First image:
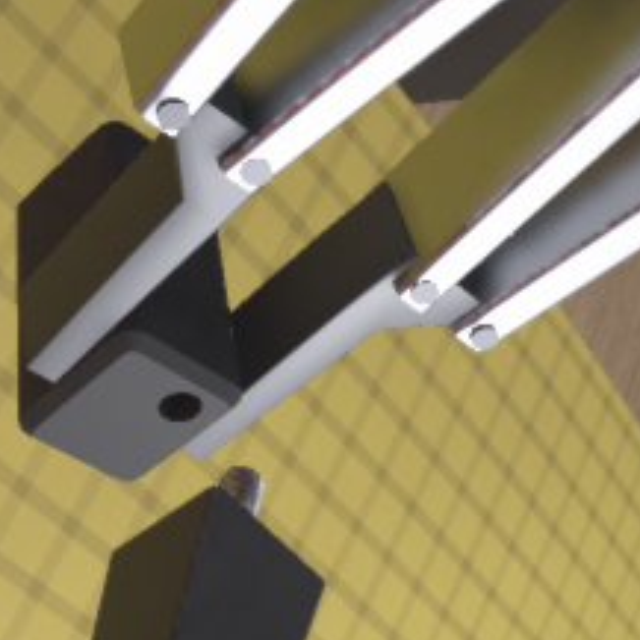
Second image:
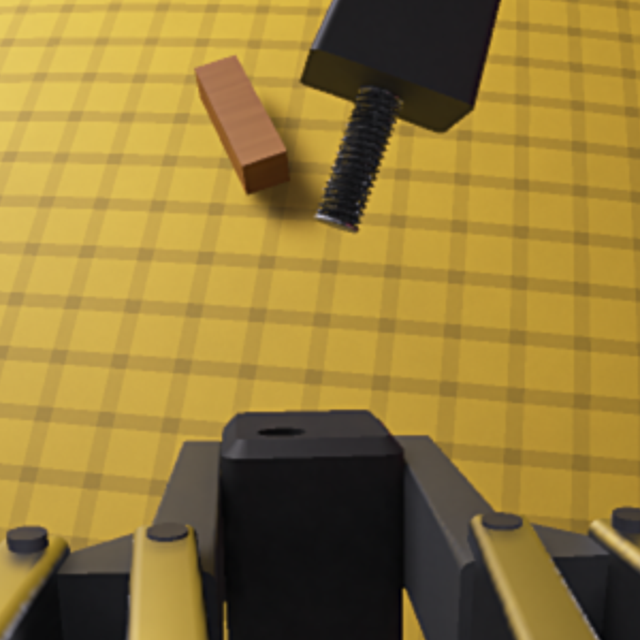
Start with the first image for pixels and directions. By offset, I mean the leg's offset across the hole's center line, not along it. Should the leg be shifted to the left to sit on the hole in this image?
Yes
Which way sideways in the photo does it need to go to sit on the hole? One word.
left
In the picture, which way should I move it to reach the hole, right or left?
left
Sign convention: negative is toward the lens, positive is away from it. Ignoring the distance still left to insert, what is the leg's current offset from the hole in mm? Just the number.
-15.7
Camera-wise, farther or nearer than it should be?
Nearer
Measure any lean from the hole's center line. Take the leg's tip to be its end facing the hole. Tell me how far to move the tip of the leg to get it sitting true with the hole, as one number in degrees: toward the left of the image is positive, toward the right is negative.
16°
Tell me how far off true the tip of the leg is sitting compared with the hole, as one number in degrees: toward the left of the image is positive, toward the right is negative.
-16°
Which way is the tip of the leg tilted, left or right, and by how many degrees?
Right, 16 degrees
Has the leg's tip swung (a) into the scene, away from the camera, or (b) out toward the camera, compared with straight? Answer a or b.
a
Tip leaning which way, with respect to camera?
Away from the camera.
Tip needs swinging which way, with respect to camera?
Toward the camera.
